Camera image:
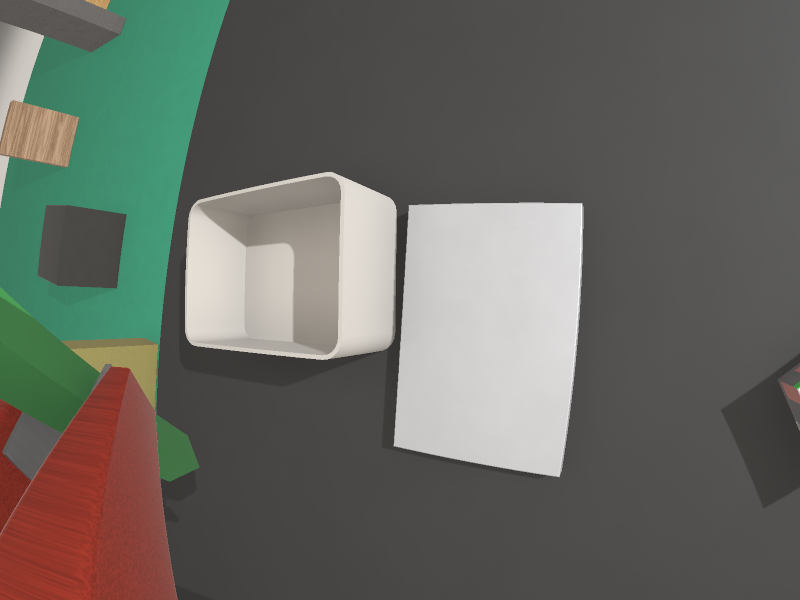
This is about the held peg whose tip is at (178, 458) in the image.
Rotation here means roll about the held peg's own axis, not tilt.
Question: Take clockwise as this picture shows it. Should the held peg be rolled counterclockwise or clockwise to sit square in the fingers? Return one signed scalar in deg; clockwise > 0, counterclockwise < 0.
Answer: +30.4

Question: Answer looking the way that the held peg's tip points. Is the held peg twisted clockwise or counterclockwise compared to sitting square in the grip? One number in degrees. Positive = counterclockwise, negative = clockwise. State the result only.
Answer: +30.4

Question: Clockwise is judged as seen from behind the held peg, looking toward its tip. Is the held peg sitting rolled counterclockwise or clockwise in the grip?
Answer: counterclockwise
